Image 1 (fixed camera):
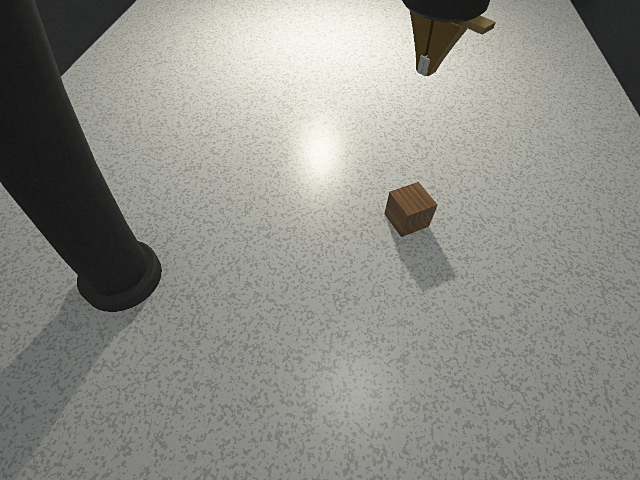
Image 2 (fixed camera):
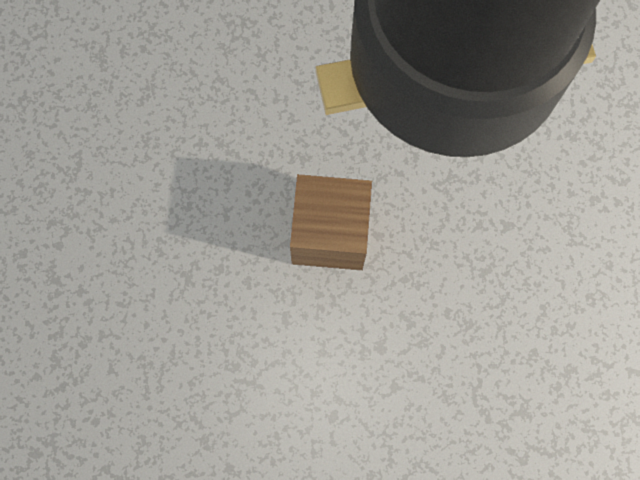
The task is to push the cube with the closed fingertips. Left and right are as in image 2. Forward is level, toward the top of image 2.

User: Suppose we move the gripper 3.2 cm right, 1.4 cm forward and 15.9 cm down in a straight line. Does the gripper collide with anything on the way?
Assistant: No
